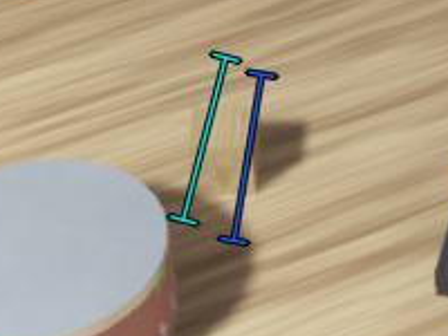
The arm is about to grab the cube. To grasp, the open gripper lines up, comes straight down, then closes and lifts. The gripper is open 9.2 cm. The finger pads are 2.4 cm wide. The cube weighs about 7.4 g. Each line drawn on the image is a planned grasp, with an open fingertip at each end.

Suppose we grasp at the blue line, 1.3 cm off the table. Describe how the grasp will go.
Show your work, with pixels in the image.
Open fingertips: (233, 240) and (261, 74)
Way in: clear.
The fingers overlap it by 1.0 cm from their tips.
Width at the pads: 2.2 cm
Once gripped, the pads press on it head-on.
Weight: about 7.4 g
Center of mass: (223, 150), 0.7 cm horizontally from the middle of where it's gripped
The pads can hold that.
Answer: It's held firmly, and lifts cleanly.
